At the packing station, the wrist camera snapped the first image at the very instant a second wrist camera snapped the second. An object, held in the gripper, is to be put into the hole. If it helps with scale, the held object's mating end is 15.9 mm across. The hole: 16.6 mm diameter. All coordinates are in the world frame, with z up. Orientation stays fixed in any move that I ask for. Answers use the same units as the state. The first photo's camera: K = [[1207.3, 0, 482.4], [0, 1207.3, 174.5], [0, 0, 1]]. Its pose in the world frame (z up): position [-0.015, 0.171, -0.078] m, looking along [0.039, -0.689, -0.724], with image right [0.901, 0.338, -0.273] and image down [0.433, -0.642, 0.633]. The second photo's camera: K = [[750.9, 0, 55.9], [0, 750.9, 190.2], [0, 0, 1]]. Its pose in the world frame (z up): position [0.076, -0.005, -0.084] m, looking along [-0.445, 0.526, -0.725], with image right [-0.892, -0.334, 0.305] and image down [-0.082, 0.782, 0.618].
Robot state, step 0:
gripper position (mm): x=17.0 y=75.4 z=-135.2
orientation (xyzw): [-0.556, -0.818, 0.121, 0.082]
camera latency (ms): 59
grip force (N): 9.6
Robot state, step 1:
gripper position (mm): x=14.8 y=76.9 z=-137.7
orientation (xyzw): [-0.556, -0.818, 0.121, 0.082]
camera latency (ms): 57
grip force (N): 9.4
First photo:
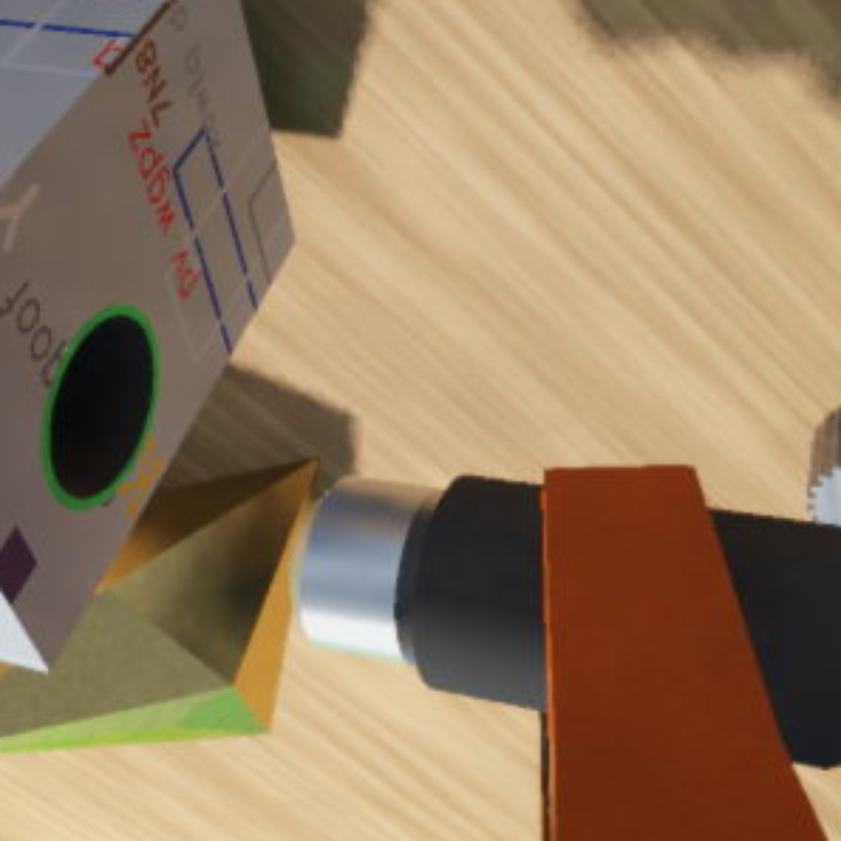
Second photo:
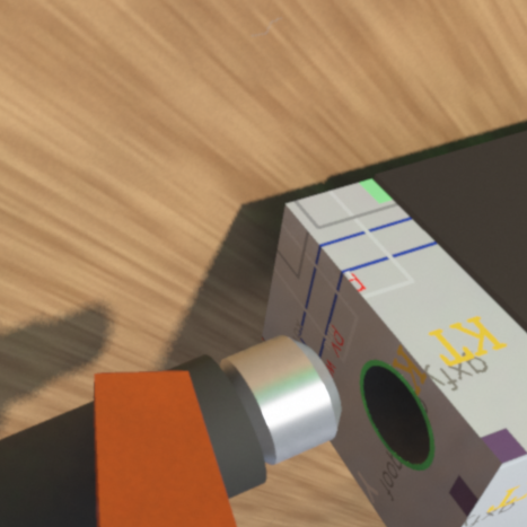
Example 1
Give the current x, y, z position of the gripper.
x=14.8 y=76.9 z=-137.7

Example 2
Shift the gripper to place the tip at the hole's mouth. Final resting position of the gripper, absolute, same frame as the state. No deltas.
x=-8.8 y=86.2 z=-137.3
